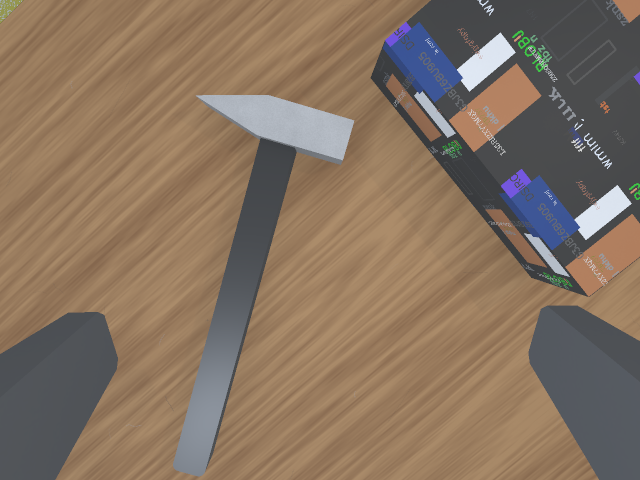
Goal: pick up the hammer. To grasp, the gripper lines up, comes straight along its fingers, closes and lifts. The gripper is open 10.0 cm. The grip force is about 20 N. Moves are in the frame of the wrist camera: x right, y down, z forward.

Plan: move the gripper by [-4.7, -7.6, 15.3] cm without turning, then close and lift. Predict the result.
A finger hits the hammer on the way in.

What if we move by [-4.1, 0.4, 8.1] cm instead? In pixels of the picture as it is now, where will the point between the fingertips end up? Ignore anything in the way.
[230, 297]

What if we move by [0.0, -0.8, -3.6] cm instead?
[324, 340]

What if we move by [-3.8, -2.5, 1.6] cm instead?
[188, 231]

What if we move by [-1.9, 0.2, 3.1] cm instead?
[261, 316]

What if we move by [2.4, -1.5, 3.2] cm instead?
[394, 263]

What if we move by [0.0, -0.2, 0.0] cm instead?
[322, 325]

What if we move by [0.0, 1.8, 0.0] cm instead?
[322, 411]
